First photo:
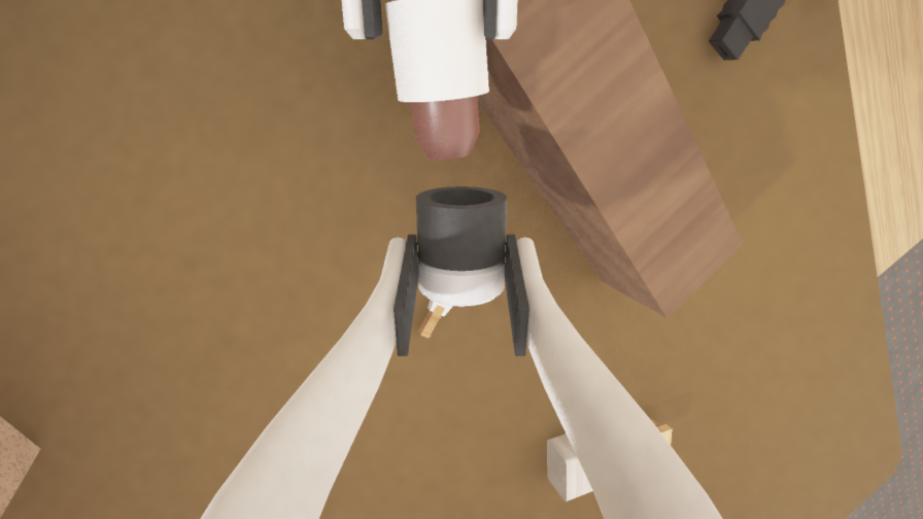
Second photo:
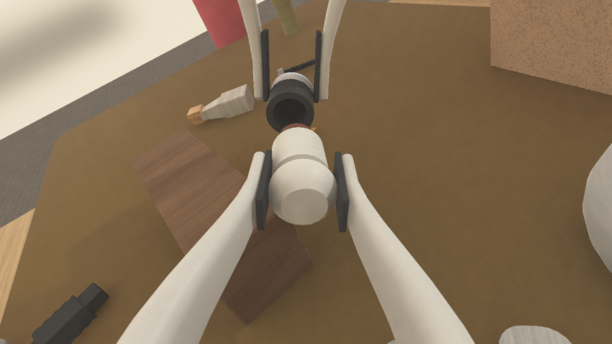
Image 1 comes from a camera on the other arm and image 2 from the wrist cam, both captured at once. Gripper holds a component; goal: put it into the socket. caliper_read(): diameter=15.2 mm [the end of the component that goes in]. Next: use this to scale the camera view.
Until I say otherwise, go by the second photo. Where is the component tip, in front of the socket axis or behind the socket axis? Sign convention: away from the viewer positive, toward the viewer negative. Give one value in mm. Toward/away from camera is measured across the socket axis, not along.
4.3

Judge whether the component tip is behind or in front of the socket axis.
Behind

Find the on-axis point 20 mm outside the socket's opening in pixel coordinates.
[287, 138]

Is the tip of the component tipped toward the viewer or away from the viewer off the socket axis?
Away

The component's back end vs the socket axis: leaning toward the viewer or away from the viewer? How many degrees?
Toward, 3 degrees

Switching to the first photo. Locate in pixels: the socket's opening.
[461, 196]

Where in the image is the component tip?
[449, 154]

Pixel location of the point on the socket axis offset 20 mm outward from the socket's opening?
[461, 108]

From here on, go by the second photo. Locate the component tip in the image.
[295, 134]

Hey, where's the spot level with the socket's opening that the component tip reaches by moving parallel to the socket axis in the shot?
[296, 123]

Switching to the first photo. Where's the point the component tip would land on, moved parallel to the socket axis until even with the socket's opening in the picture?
[449, 192]

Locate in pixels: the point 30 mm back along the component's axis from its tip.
[435, 15]

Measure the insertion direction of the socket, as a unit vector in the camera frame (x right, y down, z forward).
[0.00, 0.93, 0.36]

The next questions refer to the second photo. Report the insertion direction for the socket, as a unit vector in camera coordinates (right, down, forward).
[0.01, -0.61, 0.79]

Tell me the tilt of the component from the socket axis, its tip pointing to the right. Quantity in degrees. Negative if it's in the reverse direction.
-5

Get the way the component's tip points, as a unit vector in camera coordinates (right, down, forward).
[-0.08, -0.57, 0.82]

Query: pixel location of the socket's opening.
[290, 114]

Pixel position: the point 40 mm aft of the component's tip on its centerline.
[302, 190]

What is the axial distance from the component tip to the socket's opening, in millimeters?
9.2 mm
